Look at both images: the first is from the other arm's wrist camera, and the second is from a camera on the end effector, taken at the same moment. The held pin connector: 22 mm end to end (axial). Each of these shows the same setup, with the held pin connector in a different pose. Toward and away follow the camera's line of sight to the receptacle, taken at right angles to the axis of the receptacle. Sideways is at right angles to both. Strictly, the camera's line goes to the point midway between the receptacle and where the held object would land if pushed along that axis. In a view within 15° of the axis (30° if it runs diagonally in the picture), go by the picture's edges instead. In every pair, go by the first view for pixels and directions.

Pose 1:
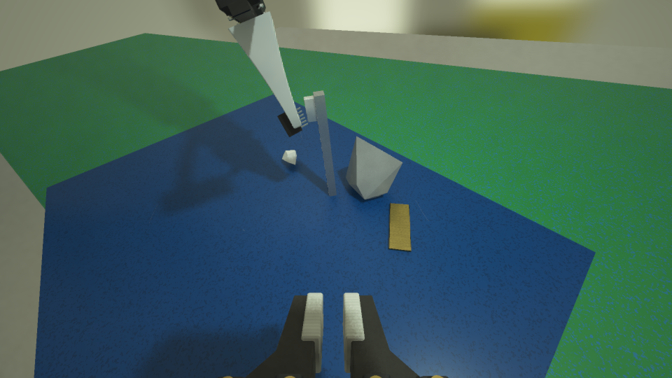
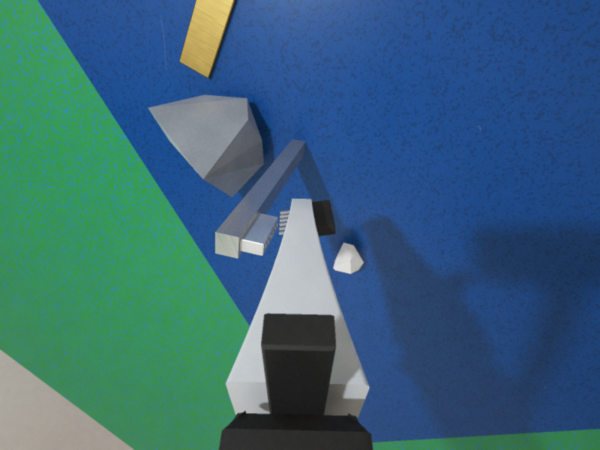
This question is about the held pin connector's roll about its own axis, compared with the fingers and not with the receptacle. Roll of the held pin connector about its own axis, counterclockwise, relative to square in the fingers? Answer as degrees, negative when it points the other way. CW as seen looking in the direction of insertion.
-14.8
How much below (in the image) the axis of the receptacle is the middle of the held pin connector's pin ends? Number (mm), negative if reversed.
+4.8
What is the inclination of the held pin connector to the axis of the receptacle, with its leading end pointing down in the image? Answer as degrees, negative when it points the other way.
-18.1
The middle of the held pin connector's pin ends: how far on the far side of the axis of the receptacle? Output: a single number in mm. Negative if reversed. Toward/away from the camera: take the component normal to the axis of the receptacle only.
-3.9
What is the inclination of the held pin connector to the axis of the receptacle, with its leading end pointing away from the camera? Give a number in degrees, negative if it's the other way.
+7.2
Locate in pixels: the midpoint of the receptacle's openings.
[305, 110]
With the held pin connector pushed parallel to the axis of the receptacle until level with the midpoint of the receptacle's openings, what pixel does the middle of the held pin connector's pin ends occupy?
[306, 115]
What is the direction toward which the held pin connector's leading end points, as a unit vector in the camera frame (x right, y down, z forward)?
[0.87, -0.49, 0.06]

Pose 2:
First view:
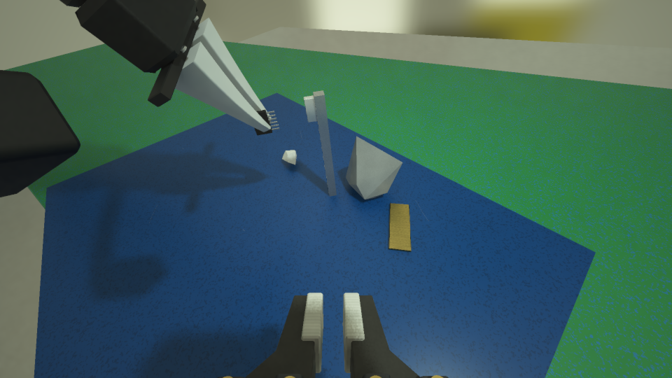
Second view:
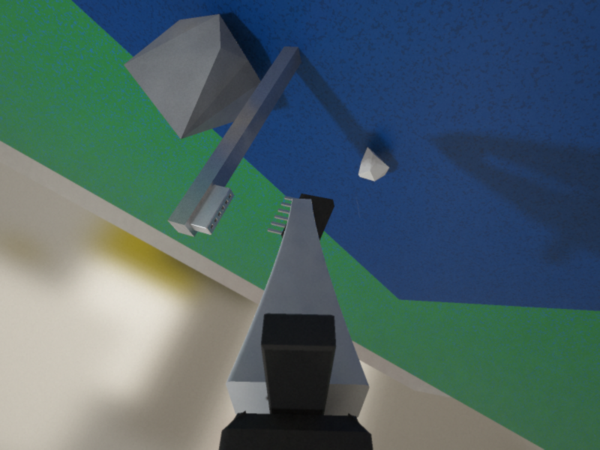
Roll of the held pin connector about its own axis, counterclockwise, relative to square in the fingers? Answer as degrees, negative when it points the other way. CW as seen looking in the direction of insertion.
+14.7
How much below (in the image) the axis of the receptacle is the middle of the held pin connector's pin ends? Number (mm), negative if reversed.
+4.8
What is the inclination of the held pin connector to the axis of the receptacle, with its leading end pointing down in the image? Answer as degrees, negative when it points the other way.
-0.6
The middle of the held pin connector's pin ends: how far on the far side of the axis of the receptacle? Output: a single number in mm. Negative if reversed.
-1.9
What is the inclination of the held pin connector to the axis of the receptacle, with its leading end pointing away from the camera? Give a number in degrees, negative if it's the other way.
+1.3
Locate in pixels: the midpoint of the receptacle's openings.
[305, 110]
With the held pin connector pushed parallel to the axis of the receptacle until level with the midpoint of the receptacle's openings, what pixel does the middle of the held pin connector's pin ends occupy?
[306, 115]
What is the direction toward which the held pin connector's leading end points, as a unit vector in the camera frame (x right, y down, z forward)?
[0.98, -0.19, 0.07]

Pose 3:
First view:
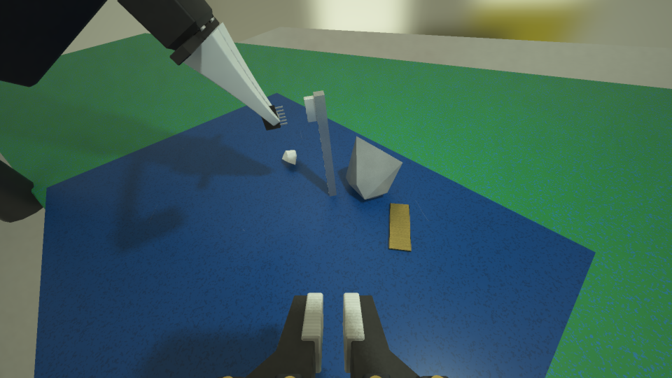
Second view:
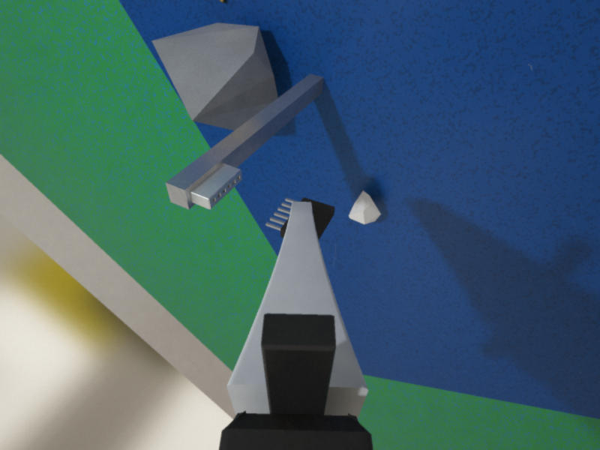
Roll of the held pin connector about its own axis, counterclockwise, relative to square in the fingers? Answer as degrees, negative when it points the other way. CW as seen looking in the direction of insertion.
0.0
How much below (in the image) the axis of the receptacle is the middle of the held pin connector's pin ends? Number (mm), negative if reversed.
+1.6
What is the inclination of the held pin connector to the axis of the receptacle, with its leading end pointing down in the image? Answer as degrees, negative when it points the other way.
-2.2
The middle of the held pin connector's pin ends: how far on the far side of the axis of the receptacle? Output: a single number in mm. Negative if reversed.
+8.7
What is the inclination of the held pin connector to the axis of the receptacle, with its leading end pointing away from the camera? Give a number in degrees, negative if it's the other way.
+1.0
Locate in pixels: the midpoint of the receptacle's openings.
[305, 110]
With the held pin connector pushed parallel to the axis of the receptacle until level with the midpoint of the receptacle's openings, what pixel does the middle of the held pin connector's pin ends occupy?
[306, 111]
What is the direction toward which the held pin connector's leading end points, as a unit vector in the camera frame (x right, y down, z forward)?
[0.97, -0.22, 0.06]

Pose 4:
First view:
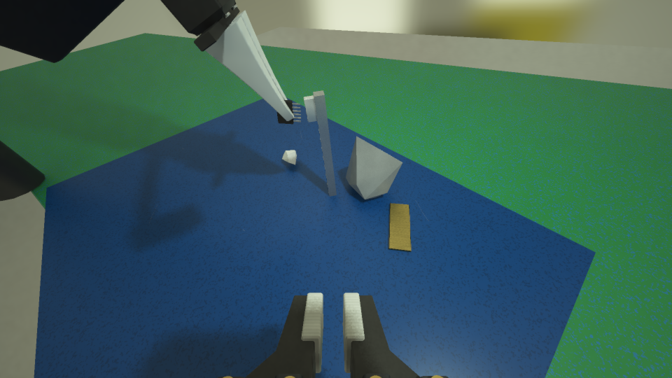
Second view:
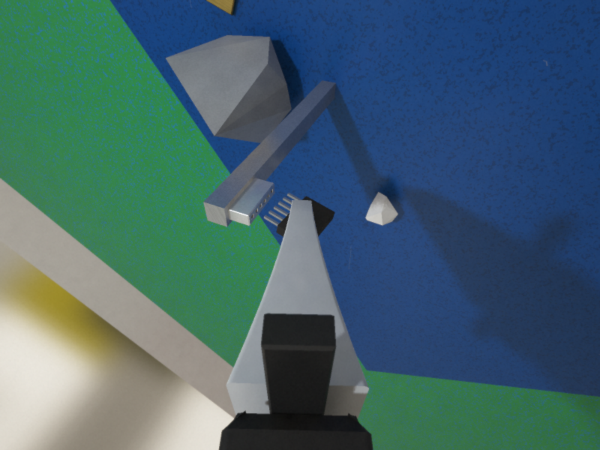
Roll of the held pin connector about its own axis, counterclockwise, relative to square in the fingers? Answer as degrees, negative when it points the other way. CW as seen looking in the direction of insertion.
-0.7
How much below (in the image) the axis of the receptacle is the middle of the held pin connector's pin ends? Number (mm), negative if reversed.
+1.9
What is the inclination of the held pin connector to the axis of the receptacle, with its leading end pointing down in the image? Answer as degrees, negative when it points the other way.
+11.9
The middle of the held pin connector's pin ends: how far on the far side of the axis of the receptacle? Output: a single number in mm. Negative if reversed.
+1.7
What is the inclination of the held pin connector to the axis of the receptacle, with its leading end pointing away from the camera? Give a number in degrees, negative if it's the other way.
-5.4
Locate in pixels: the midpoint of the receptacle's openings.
[305, 110]
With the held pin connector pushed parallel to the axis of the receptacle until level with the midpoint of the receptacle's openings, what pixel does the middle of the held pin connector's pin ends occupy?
[306, 112]
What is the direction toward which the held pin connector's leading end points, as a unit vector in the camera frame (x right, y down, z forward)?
[1.00, 0.05, 0.04]

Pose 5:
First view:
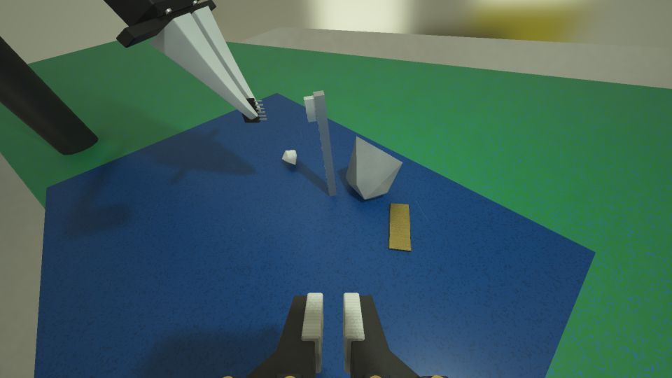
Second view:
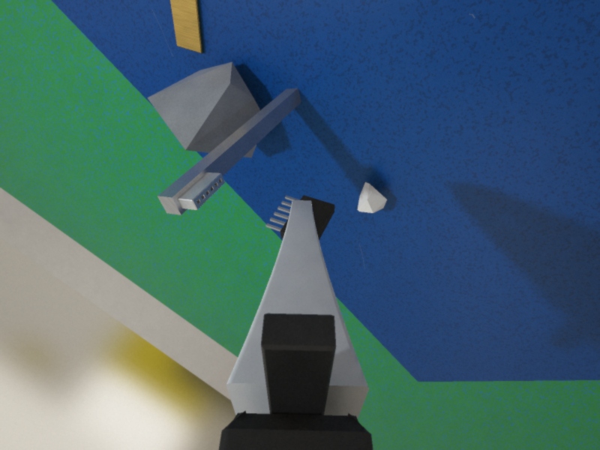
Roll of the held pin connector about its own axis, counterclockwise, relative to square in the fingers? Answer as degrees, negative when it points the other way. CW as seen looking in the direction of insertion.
+6.3
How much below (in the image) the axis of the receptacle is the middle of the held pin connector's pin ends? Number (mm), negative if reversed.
-5.5
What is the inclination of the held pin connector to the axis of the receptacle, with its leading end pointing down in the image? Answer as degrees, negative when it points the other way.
+6.4
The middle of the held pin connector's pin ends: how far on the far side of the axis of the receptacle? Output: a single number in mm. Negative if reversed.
+2.1
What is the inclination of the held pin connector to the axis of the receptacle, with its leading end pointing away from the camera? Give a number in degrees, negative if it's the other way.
-13.4
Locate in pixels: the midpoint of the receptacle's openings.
[305, 110]
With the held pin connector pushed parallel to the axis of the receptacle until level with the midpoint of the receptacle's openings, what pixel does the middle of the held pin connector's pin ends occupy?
[304, 104]
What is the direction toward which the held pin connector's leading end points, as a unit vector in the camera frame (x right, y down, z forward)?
[0.99, 0.01, -0.12]

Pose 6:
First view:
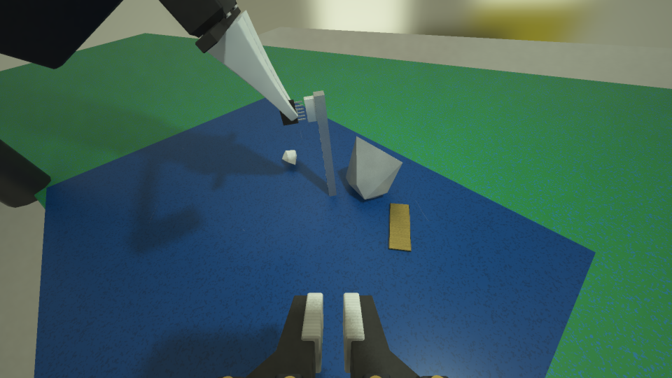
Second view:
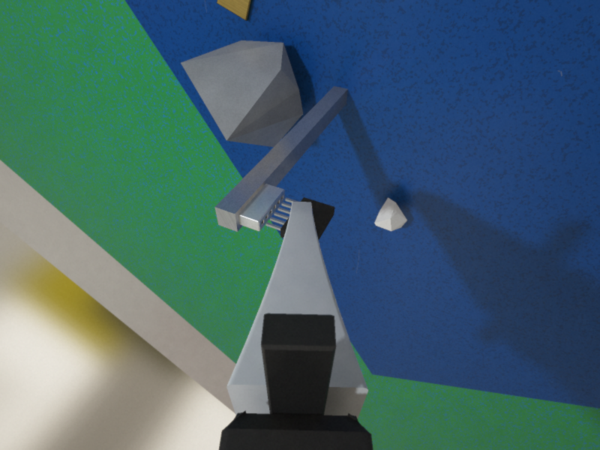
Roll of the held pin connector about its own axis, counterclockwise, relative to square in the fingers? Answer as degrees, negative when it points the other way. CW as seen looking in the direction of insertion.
0.0
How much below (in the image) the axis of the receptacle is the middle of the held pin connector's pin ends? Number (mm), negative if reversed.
0.0
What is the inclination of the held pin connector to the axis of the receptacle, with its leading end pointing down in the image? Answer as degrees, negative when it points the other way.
0.0
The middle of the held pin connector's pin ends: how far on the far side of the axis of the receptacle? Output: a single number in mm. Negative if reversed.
0.0
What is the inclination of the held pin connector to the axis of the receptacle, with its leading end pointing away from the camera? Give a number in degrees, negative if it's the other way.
0.0
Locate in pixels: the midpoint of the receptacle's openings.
[305, 110]
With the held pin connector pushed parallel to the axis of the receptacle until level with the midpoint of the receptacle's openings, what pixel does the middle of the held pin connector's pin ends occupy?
[305, 110]
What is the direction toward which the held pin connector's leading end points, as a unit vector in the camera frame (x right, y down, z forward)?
[0.98, -0.18, 0.06]
